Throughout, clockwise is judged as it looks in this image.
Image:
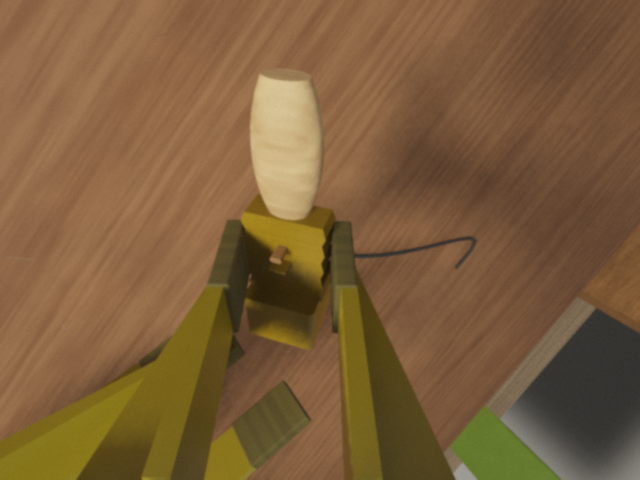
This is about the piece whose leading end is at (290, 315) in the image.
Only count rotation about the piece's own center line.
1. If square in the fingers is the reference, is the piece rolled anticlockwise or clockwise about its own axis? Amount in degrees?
clockwise, 17.4°
